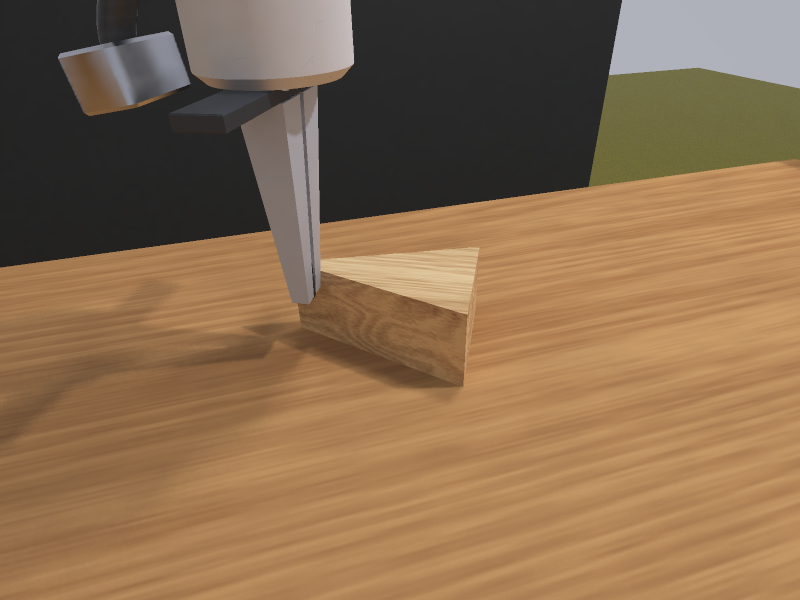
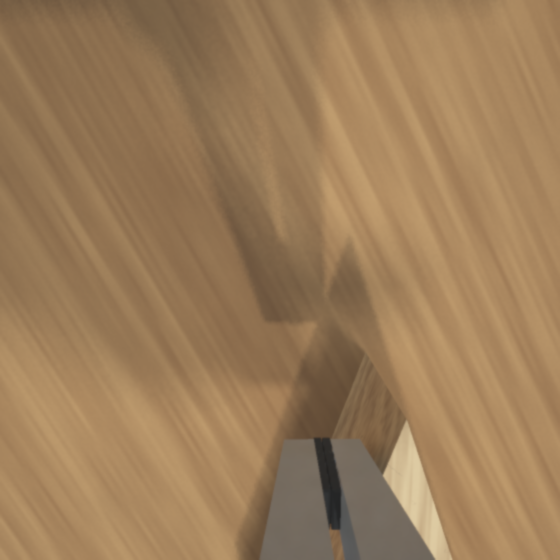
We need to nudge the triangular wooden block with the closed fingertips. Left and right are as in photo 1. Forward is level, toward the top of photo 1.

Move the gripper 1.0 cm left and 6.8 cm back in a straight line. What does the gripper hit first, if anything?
Nothing
